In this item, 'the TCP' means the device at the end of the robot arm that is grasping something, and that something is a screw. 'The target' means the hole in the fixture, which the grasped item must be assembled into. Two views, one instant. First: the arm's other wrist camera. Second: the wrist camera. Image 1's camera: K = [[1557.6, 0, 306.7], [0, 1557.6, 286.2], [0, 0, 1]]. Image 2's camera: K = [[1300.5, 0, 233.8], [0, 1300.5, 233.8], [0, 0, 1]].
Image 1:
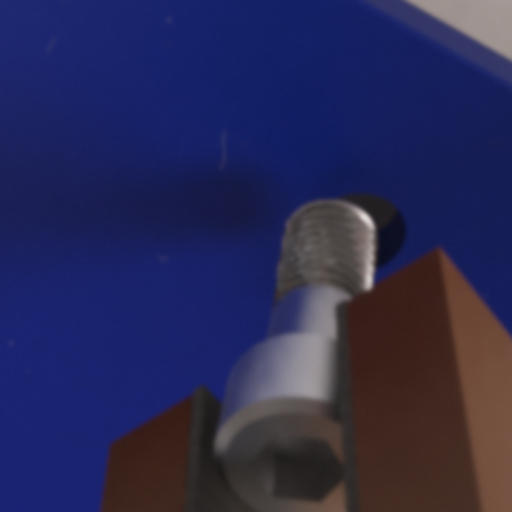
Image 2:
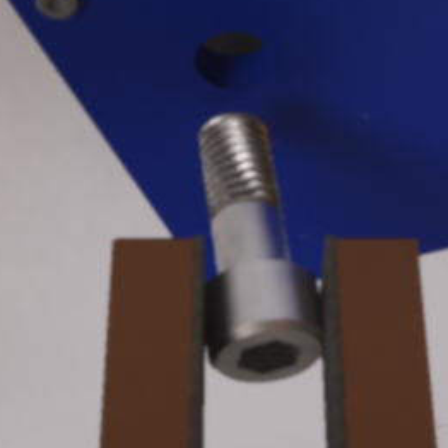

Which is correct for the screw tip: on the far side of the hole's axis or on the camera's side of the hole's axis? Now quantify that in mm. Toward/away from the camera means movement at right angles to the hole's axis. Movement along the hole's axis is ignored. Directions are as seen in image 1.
Camera's side, 5 mm
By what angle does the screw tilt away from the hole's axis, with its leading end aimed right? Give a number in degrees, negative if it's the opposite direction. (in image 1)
9
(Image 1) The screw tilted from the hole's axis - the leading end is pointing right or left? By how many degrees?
Right, 9°
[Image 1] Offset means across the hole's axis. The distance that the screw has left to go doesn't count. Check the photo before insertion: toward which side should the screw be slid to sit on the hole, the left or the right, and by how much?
The right, 2 mm
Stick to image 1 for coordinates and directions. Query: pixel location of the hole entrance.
(357, 234)
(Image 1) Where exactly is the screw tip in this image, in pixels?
(331, 234)
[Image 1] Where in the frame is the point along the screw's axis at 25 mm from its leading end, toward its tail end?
(303, 430)
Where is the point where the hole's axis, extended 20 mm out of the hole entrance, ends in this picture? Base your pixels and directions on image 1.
(380, 375)
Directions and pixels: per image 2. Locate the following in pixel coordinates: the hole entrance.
(233, 61)
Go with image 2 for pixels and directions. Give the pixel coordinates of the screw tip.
(232, 133)
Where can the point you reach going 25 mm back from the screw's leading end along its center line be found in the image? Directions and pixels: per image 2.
(263, 322)
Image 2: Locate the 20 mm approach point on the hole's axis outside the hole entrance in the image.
(233, 195)
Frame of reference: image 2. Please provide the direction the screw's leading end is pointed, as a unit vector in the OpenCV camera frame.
[-0.13, -0.82, 0.56]
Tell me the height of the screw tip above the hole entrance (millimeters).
6 mm
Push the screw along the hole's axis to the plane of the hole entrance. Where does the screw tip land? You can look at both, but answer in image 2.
(232, 94)
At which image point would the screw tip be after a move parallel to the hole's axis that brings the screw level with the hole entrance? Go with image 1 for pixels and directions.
(325, 195)
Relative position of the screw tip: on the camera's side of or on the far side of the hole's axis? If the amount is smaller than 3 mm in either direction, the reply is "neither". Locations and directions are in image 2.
Far side
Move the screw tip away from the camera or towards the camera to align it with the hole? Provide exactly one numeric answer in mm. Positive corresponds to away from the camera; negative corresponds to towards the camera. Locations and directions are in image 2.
-5
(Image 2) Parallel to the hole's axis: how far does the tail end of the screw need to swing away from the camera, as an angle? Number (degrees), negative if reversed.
-5
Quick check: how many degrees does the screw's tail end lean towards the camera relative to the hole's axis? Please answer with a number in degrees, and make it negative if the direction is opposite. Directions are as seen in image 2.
-5
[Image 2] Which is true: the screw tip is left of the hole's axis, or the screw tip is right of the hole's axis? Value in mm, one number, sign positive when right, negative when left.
0
